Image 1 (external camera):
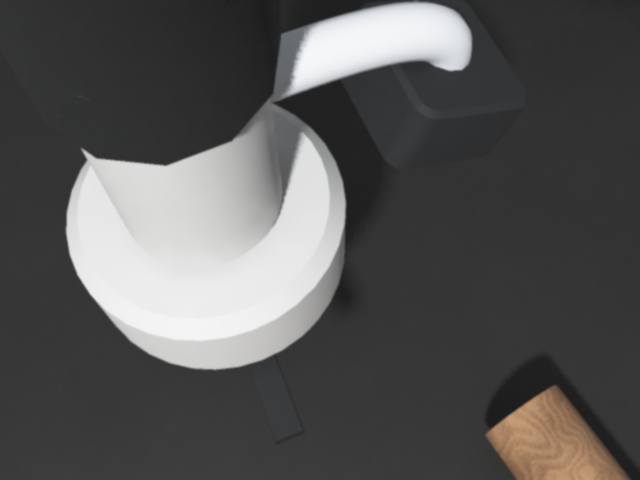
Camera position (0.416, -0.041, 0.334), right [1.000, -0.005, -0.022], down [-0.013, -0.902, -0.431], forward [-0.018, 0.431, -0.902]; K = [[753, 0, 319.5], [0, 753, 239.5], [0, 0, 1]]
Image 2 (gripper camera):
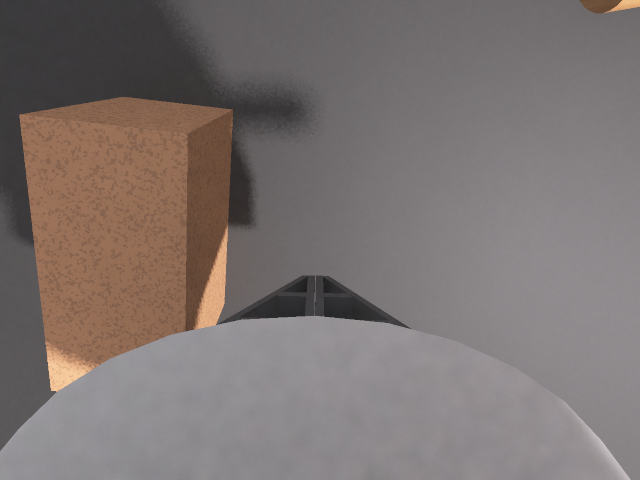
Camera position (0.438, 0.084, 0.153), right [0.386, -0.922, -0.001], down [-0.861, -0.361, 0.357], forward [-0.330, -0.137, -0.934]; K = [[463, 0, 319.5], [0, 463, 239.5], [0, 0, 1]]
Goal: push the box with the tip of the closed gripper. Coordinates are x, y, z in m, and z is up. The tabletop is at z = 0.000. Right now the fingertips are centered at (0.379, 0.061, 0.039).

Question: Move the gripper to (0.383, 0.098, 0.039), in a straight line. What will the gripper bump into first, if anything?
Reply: The box

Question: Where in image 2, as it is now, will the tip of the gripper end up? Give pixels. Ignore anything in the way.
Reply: (190, 242)
